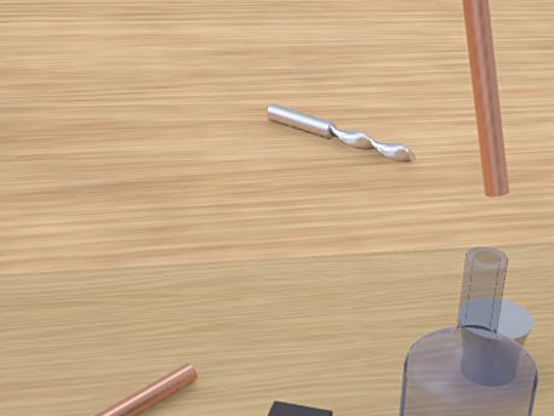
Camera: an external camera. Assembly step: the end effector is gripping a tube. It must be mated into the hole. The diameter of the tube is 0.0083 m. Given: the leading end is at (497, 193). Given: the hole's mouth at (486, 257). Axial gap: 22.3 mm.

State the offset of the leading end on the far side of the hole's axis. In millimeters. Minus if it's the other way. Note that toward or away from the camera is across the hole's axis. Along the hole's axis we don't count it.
4

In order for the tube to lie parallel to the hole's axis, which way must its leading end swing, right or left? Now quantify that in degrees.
14° left

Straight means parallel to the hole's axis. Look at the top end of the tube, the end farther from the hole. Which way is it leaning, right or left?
Left

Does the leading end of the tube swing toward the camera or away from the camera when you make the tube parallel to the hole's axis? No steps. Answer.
away

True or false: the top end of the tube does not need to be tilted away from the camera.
True

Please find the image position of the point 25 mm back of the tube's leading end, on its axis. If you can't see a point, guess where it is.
(488, 118)

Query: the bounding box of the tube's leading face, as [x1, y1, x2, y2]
[484, 190, 509, 196]

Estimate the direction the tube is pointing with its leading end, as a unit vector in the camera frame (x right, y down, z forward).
[0.13, 0.93, 0.34]

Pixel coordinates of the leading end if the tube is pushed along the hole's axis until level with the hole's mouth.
(488, 251)

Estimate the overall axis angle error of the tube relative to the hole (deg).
18
